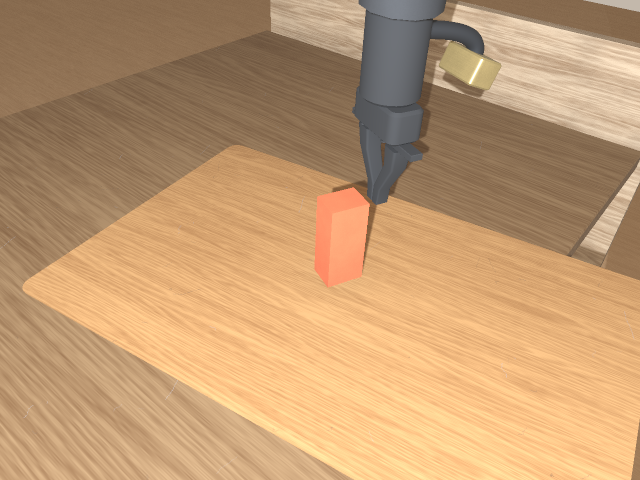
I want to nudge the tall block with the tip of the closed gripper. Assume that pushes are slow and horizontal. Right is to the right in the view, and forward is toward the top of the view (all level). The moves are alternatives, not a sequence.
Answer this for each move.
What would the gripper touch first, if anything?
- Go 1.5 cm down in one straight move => Nothing
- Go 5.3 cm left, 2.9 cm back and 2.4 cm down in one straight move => The tall block
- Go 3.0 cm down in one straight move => Nothing
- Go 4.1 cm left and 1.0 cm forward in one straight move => The tall block
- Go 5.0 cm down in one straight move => Nothing
